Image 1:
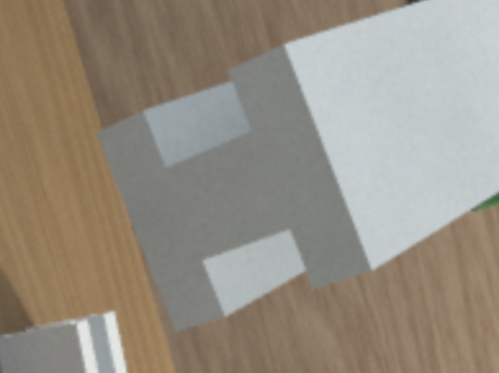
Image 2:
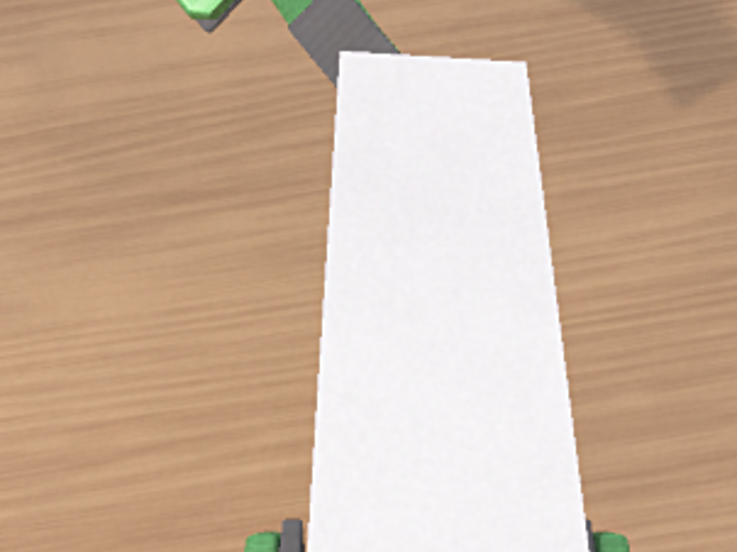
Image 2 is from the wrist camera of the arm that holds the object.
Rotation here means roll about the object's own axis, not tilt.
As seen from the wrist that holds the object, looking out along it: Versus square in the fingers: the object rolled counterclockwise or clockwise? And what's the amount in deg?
Clockwise, 4°
